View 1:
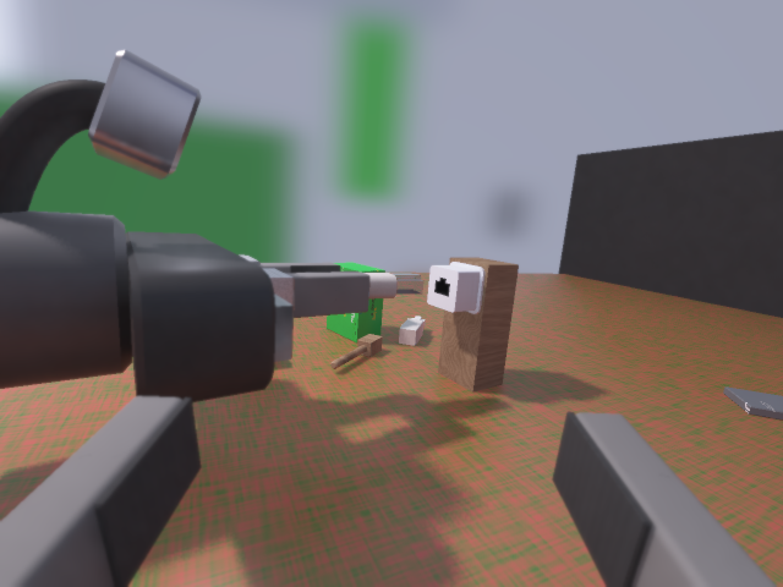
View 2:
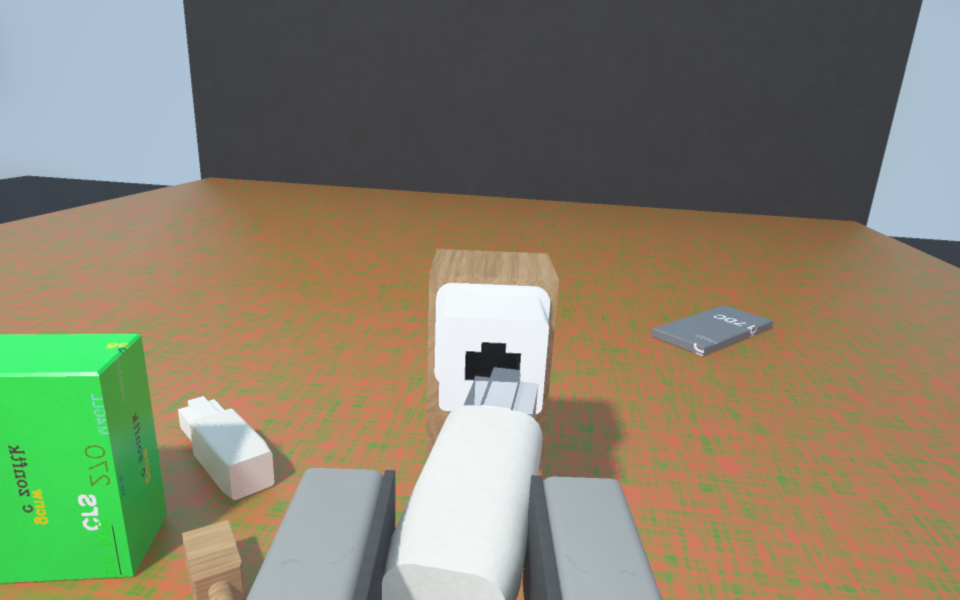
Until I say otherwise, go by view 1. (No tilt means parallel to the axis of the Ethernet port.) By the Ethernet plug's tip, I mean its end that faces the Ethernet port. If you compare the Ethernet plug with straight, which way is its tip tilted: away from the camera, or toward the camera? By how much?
Toward the camera, 10 degrees

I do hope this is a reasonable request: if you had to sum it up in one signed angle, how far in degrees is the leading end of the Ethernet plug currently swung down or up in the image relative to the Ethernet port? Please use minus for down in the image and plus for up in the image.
-2°

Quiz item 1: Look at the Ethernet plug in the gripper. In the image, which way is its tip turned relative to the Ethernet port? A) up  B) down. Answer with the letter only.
B

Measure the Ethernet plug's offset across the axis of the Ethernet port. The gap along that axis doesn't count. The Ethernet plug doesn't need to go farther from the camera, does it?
Yes, it does.

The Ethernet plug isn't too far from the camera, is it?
No, it isn't.

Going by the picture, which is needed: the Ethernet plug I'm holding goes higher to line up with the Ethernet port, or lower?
lower

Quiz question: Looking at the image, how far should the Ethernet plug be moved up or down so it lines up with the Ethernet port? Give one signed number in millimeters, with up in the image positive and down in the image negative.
-2.3 mm

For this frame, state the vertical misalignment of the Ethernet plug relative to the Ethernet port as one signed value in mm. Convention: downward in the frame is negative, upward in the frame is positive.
+2.3 mm
